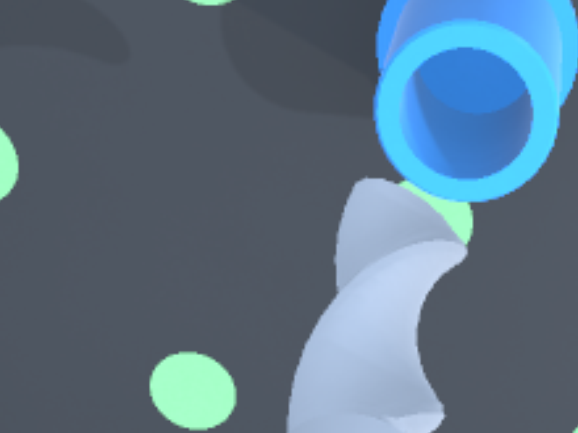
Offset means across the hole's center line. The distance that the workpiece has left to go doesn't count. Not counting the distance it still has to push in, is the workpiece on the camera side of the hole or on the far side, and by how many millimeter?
On the far side, 2.8 mm.

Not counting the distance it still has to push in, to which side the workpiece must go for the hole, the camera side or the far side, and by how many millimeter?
To the camera side, 2.8 mm.

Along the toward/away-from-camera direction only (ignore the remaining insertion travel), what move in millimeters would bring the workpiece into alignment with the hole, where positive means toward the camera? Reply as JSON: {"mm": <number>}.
{"mm": 2.8}

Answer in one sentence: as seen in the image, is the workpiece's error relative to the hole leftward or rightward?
Its error is leftward.

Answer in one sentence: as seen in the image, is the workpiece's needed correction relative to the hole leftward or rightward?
Its needed correction is rightward.
